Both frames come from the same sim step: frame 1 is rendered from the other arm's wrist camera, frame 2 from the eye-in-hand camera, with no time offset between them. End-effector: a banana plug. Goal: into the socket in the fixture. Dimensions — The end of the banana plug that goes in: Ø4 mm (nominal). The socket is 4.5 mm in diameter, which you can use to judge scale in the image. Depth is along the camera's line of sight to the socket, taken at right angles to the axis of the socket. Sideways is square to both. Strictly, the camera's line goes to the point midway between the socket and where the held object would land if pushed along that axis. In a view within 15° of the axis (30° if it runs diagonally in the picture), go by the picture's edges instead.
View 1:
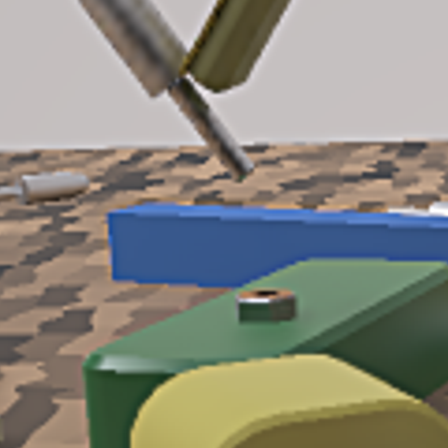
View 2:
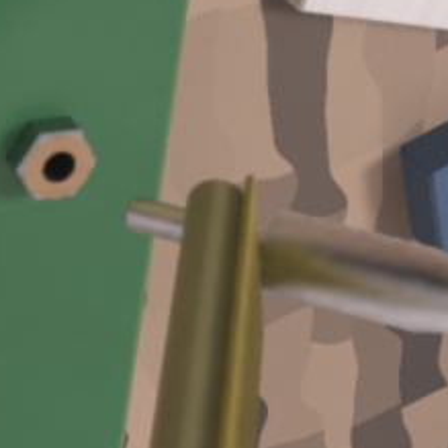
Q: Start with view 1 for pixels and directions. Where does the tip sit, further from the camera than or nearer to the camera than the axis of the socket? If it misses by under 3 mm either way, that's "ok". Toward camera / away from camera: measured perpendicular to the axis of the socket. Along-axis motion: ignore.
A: nearer

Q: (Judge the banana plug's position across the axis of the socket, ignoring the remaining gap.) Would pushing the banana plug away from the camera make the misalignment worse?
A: No

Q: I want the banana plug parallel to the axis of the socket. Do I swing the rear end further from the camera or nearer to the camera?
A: nearer

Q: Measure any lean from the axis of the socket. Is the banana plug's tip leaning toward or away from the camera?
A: It's leaning toward the camera.

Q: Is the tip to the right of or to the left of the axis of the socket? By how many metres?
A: 0.002 m left

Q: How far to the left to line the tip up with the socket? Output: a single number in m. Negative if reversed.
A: -0.002

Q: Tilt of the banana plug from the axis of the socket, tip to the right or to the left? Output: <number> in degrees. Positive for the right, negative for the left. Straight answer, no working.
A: 33

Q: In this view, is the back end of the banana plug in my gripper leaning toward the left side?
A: Yes
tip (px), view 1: (247, 177)
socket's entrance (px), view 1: (265, 293)
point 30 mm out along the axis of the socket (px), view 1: (252, 107)
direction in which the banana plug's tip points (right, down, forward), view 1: [0.57, 0.79, 0.22]
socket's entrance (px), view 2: (59, 167)
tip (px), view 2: (131, 211)
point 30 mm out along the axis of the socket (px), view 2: (172, 298)
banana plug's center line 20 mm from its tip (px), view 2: (292, 255)
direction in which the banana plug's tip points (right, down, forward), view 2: [-0.92, -0.24, 0.31]
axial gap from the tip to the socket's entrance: 0.020 m
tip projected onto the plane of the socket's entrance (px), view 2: (58, 130)
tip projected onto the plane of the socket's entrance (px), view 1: (255, 299)

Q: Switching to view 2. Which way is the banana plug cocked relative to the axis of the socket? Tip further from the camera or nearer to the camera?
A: nearer
